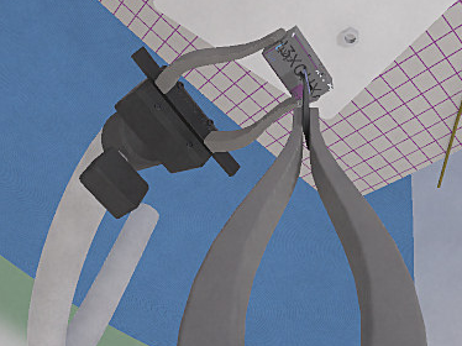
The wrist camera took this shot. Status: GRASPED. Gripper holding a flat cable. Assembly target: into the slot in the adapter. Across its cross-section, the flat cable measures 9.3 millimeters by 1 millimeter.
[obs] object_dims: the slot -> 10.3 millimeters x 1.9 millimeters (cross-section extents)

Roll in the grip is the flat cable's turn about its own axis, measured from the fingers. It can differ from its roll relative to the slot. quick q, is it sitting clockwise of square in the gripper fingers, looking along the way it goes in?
no
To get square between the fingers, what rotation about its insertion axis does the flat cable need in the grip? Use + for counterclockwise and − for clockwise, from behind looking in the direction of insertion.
-11°
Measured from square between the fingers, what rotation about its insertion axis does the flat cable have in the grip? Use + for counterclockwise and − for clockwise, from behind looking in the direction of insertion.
11°
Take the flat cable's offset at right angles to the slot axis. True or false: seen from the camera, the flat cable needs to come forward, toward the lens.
False
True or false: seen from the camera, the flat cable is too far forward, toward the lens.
True
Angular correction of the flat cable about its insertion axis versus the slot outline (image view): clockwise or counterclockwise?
counterclockwise
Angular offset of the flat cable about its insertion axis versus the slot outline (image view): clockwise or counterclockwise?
clockwise
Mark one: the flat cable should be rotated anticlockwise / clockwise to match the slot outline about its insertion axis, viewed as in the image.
anticlockwise
